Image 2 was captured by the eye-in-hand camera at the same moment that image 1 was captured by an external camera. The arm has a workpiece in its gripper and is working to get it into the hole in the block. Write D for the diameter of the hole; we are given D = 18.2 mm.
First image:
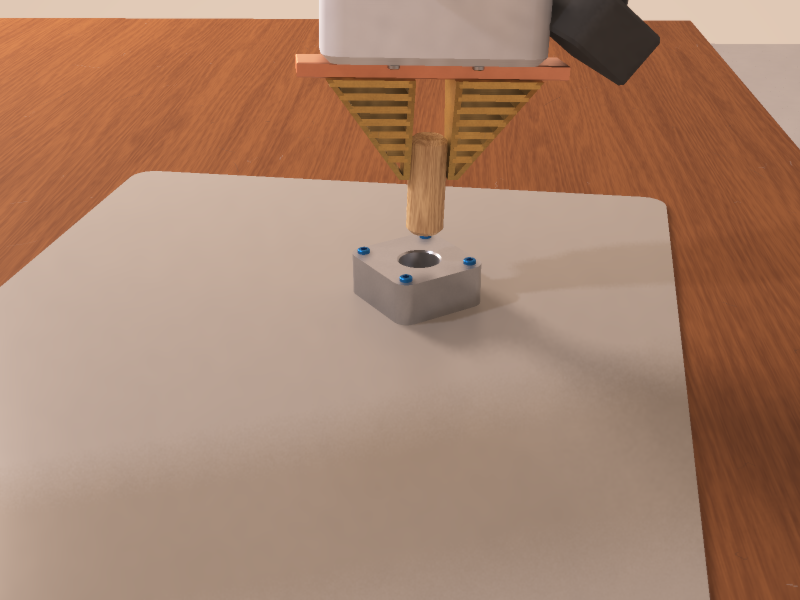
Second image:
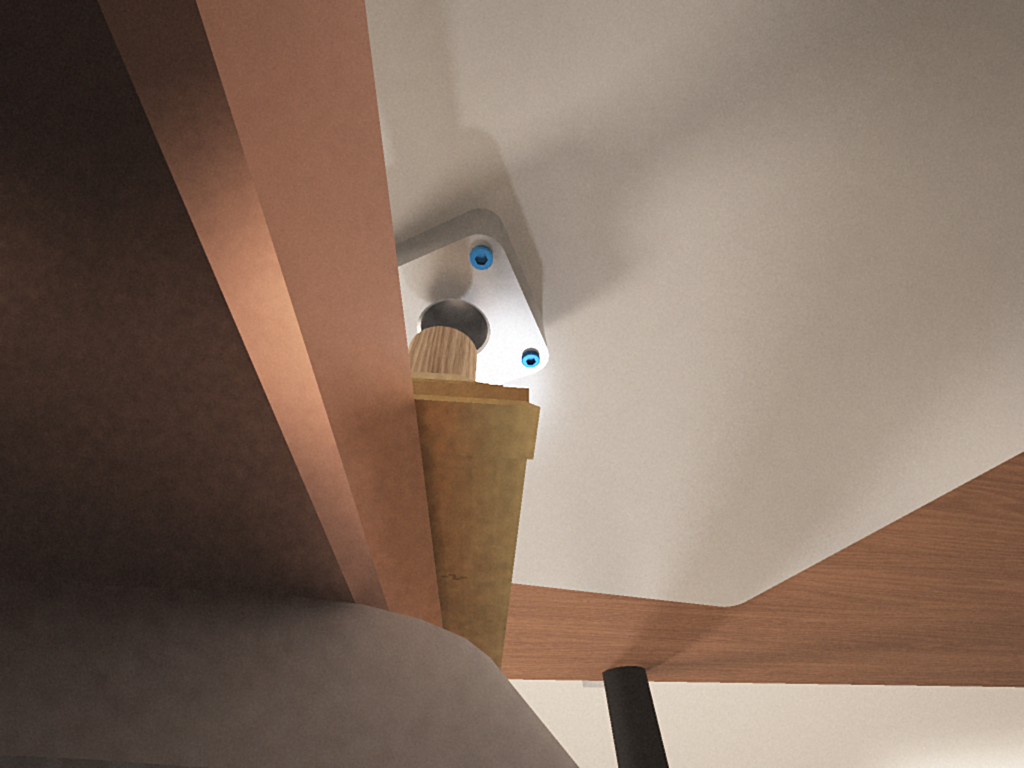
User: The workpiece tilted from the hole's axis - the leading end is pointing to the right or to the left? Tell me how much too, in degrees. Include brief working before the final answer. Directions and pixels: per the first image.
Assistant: Leading end at x=424, y=231
30 mm back along its center line: x=427, y=165
If it were straight, that would be at x=424, y=165
The difference has a component of 2.8 px to the right
At about 2.36 px/mm, that's 2.8 / 2.36 = 1.2 mm
Its back end leans asin(1.2 / 30) = 2° that way, so its leading end points to the left
Answer: left, 2°
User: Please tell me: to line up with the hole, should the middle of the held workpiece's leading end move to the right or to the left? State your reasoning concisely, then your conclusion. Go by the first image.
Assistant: Leading end at x=424, y=231, hole at x=419, y=258
Gap along the axis ≈ 12.5 mm
Pushed straight in, it lands at x=424, y=257
Its miss has a component of 5.1 px to the right
Scale that way ≈ 2.27 px/mm
Offset = 5.1 / 2.27 = 2.2 mm
Answer: left
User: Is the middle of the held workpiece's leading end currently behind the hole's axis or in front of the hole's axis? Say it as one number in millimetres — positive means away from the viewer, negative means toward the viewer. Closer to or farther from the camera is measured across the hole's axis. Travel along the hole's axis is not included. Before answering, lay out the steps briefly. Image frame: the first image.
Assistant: The first image: leading end at x=424, y=231, hole at x=419, y=258
The second image: leading end at x=444, y=351, hole at x=454, y=331
Let g be the gap along the axis, d the offset away from the first image's camera, and s the offset to the right in the first image
s ≈ 2.3 mm
In the first image it looks 12.1 mm out along the axis: 0.91 g + 0.4 d = 12.1
In the second image it looks -1.8 mm across the axis (right is positive): -1.0 d - 0.02 s = -1.8
Solving: g = 12.5 mm, d = 1.8 mm
Answer: 1.8
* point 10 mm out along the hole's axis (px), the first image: x=419, y=237
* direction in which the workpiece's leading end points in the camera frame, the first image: [-0.03, 0.90, 0.43]
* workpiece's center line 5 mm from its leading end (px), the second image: x=441, y=363
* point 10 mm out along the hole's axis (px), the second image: x=451, y=353
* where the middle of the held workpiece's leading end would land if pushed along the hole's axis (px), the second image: x=448, y=323
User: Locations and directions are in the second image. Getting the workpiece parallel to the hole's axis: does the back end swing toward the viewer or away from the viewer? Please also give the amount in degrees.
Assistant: away, 2°
